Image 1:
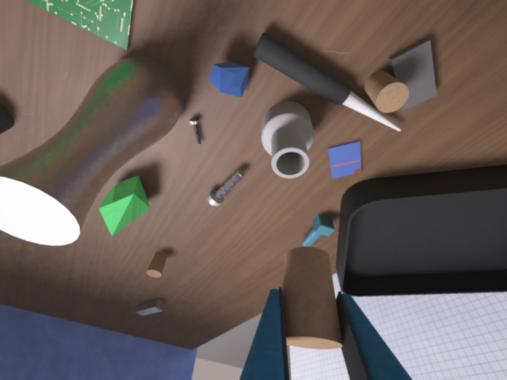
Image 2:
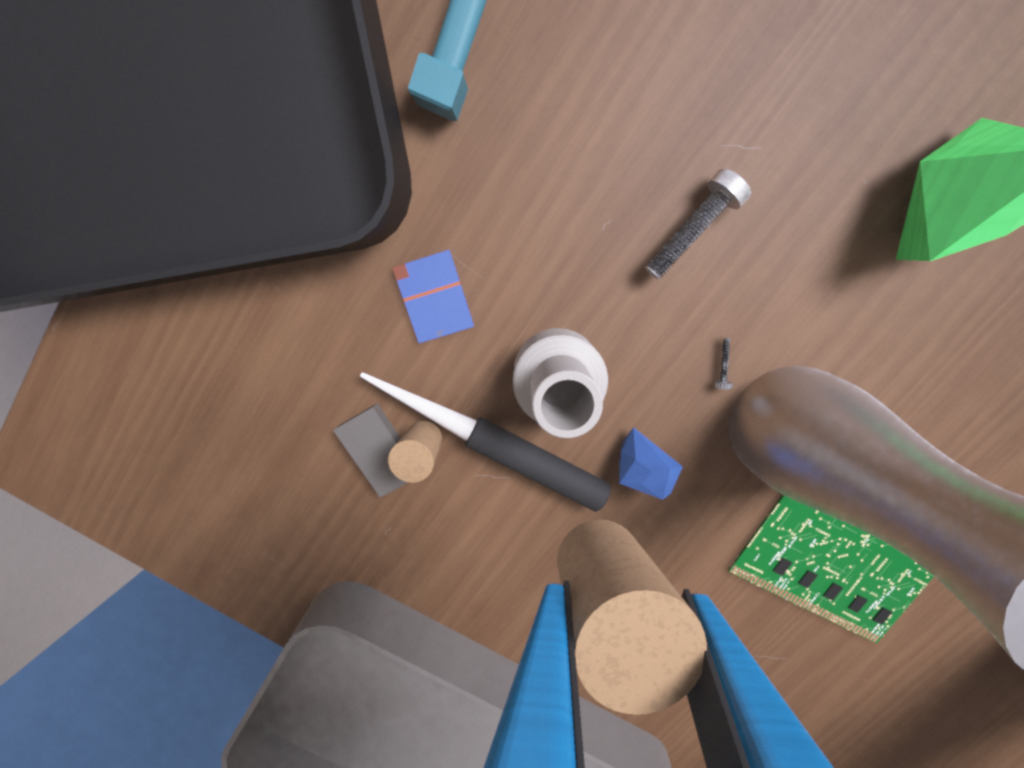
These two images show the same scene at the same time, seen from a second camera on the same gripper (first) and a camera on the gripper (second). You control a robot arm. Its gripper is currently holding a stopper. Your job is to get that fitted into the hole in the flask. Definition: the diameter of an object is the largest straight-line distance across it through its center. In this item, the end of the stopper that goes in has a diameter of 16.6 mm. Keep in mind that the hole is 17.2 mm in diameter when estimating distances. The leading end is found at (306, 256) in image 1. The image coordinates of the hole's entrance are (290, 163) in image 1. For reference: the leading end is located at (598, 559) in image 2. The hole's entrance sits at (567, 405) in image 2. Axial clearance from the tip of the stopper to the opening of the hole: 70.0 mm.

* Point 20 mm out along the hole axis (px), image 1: (293, 185)
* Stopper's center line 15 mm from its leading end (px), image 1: (308, 301)
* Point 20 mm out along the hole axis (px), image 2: (574, 425)
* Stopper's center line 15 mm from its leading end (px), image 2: (619, 604)
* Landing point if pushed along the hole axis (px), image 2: (565, 431)
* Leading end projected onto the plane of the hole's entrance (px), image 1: (292, 151)
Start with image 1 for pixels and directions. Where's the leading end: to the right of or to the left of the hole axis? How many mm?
Right, 2.0 mm
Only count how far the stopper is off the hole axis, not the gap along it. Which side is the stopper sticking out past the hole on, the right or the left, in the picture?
right
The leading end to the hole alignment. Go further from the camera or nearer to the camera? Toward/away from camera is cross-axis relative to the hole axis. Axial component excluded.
Further
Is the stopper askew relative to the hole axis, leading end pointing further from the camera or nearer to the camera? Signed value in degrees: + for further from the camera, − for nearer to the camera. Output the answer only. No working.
-7
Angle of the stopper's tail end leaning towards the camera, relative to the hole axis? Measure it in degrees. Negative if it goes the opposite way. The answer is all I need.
-7
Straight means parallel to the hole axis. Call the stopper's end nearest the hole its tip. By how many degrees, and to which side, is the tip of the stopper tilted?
5° to the right
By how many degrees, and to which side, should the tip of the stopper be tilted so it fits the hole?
5° to the left
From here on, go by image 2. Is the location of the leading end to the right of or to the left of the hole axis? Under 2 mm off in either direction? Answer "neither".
Left
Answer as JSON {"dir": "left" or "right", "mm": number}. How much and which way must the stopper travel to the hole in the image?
{"dir": "right", "mm": 2.8}
